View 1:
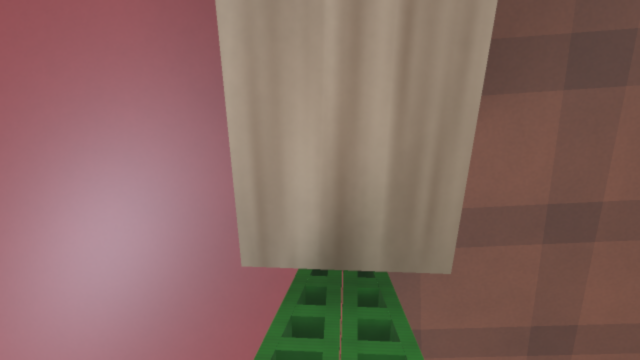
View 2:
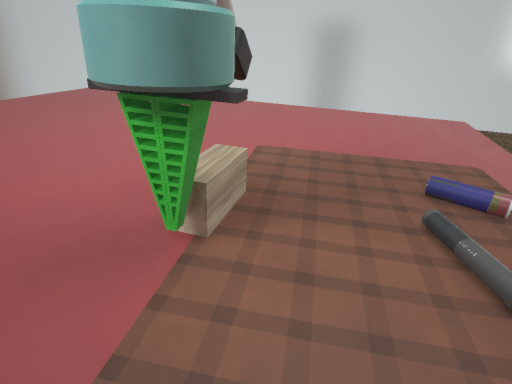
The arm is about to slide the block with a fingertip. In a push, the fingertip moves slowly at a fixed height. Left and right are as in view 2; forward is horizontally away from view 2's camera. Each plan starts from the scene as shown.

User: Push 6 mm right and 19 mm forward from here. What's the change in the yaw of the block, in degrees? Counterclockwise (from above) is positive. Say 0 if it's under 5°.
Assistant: 0

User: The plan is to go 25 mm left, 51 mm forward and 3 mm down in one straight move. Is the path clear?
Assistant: No

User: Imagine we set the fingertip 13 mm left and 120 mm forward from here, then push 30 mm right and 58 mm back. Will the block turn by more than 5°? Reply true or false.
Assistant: true

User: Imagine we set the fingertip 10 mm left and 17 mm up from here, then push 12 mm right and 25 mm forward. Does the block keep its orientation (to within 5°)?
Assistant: Yes

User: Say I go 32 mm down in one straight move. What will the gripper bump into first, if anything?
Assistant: The table

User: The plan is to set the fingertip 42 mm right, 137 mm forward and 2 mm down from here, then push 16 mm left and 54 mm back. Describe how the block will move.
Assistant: It slides along with almost no turn.

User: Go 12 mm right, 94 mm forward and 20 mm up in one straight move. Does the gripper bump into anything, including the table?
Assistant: Yes

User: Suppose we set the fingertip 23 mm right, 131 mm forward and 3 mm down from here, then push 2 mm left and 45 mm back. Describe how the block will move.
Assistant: It slides along with almost no turn.

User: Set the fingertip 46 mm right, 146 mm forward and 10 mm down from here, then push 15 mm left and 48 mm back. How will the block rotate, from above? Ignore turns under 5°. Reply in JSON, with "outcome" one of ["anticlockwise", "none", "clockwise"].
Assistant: {"outcome": "none"}
